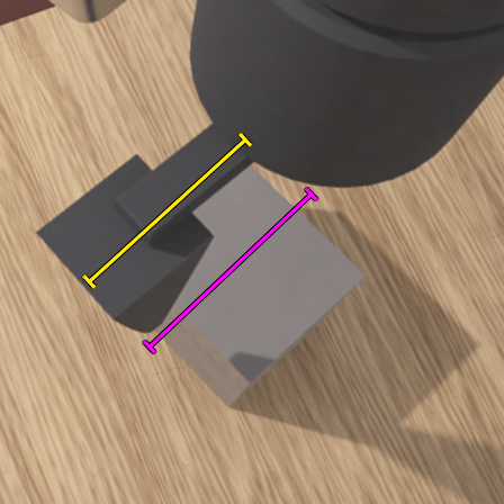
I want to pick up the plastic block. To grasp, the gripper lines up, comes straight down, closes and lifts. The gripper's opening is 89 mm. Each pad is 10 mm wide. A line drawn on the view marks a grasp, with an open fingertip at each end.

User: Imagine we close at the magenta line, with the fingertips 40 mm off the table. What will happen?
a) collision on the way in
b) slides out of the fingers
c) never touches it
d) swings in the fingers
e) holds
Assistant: e
